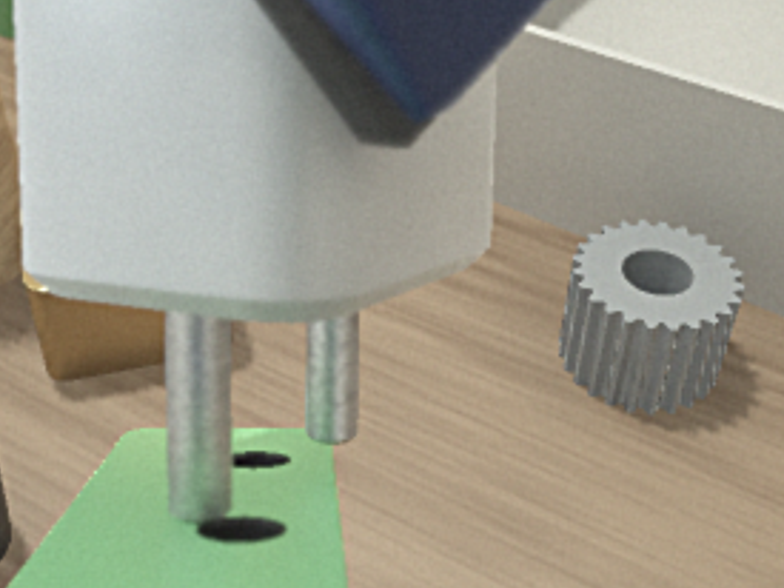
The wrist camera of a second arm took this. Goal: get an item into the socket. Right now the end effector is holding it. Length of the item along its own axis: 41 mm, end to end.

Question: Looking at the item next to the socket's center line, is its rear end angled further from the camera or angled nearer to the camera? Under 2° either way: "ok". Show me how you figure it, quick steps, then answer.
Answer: If it were straight, the item would be seen about 76° from end-on
It's seen about 70° from end-on
Its rear end leans 76 - 70 = 6° nearer to the camera, so its tip points further from the camera
Answer: Nearer
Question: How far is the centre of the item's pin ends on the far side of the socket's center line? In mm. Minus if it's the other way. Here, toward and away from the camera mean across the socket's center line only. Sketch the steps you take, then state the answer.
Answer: Tip at (272, 472), socket at (249, 490)
Gap along the axis ≈ 1.1 mm
Pushed straight in, it lands at (272, 486)
Its miss has a component of 3.7 px further from the camera
Scale that way ≈ 3.56 px/mm
Offset = 3.7 / 3.56 = 1.0 mm
Answer: 1.0
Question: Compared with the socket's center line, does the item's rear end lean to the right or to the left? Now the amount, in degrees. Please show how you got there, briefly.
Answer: Tip at (272, 472)
30 mm back along its center line: (272, 68)
If it were straight, that would be at (271, 71)
The difference has a component of 0.4 px to the right
At about 13.8 px/mm, that's 0.4 / 13.8 = 0.0 mm
Its rear end leans asin(0.0 / 30) = 0° that way
Answer: 0°
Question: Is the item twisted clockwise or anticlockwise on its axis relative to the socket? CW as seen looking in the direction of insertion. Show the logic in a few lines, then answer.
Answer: Across its tip, its midline runs from (249, 468) to (296, 477)
Matched to the socket, that would run from (244, 472) to (300, 473)
So it's rolled about 29° clockwise
Answer: Clockwise
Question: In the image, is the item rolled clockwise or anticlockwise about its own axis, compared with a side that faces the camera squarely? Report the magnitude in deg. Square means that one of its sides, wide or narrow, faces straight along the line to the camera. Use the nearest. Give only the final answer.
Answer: Clockwise, 31°
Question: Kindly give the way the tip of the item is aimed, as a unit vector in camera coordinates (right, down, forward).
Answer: [-0.01, 0.99, 0.16]
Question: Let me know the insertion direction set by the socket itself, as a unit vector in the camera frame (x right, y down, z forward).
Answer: [0.00, 1.00, 0.06]
